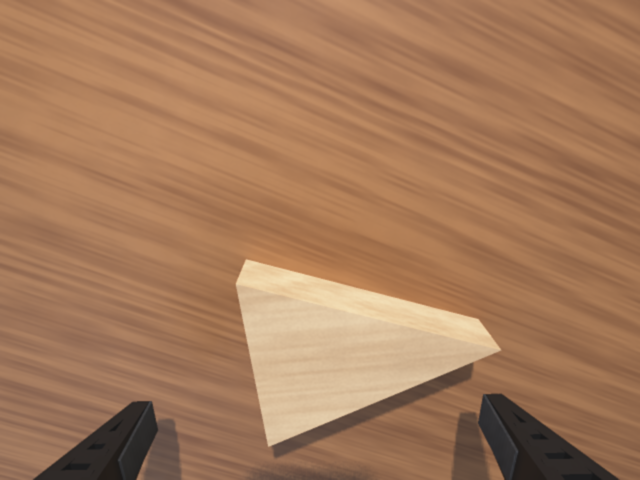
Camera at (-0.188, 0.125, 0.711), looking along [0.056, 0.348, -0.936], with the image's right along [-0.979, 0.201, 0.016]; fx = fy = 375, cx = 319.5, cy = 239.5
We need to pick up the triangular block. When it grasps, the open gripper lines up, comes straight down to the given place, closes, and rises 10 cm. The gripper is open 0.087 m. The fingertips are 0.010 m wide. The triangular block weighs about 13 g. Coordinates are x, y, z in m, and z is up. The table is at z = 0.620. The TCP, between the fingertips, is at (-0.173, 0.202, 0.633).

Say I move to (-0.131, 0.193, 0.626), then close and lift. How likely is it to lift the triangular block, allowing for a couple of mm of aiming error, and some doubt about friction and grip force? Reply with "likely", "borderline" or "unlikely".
unlikely

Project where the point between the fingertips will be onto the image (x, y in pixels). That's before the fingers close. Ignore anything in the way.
(168, 393)
